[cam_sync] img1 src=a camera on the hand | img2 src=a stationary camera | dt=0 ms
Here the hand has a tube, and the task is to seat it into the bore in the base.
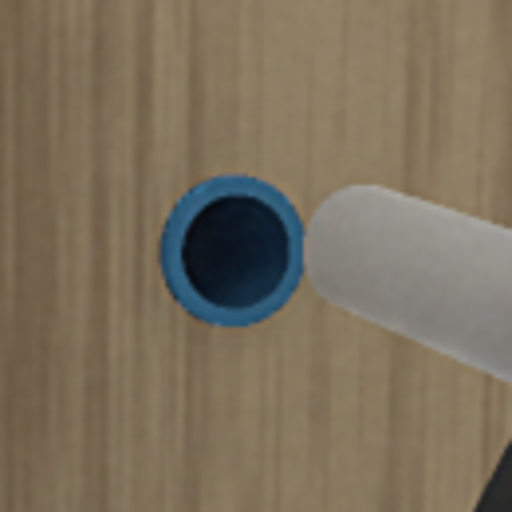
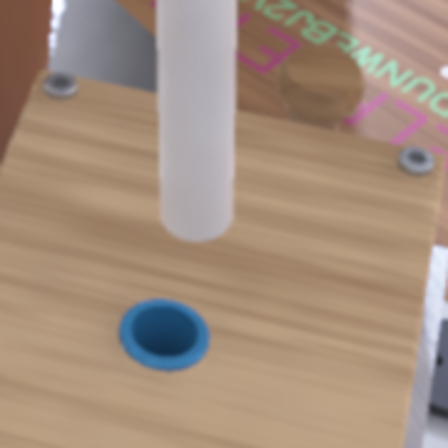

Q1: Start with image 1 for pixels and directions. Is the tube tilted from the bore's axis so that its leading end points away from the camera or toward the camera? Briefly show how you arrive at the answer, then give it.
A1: If it were straight, the tube would be seen about 20° from end-on
It's seen about 26° from end-on
Its back end leans 26 - 20 = 6° away from the camera, so its leading end points toward the camera
Answer: toward
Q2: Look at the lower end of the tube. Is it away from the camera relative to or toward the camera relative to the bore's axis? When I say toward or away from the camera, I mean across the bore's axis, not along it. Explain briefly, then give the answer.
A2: Image 1: leading end at [360, 247], bore at [236, 252]
Image 2: leading end at [196, 214], bore at [164, 331]
Let g be the gap along the axis, d the offset away from image 1's camera, and s the offset downward in image 1
s ≈ -3.0 mm
In image 1 it looks 10.7 mm out along the axis: 0.3 g + 0.95 d + 0.02 s = 10.7
In image 2 it looks 18.8 mm out along the axis: 0.66 g - 0.71 d + 0.24 s = 18.8
Solving: g = 31.2 mm, d = 1.5 mm
Answer: away
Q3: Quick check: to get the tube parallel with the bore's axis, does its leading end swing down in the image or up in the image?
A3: down
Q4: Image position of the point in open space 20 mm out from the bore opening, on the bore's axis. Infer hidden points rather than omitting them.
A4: [299, 267]
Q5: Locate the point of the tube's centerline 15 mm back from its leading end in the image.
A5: [433, 275]
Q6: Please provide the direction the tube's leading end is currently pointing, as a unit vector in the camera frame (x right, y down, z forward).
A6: [-0.34, -0.28, 0.90]
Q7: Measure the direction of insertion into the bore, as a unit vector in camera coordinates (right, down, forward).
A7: [-0.27, -0.20, 0.94]
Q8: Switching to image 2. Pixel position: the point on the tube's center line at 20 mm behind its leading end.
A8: [196, 125]
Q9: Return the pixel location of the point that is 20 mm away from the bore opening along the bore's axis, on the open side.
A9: [175, 249]
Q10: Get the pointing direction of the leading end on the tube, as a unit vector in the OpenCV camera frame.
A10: [0.12, 0.73, 0.67]
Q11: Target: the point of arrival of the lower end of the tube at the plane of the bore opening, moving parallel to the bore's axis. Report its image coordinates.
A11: [177, 343]
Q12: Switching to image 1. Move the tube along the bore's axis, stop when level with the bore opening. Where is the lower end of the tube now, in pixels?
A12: [255, 225]
